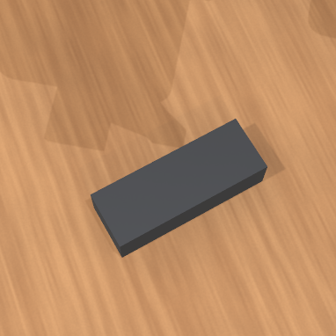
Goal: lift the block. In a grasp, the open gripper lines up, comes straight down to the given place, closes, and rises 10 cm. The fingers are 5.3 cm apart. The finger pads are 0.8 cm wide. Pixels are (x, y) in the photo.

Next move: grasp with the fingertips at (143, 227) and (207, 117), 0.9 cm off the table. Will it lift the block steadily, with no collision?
No
